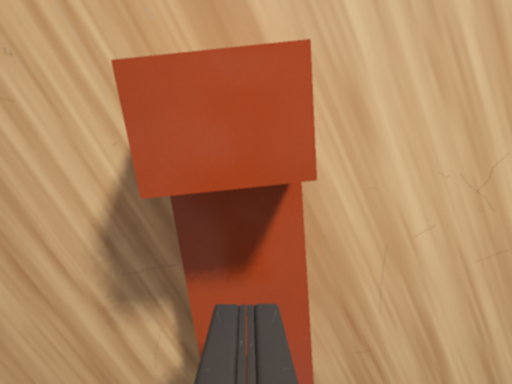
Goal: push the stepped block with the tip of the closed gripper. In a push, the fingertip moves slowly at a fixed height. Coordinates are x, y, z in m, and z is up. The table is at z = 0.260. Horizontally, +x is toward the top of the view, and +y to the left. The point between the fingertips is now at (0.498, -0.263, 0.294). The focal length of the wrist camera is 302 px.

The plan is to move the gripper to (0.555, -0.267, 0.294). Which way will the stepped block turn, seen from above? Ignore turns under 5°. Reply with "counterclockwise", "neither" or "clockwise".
neither

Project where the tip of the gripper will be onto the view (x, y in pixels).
(260, 138)
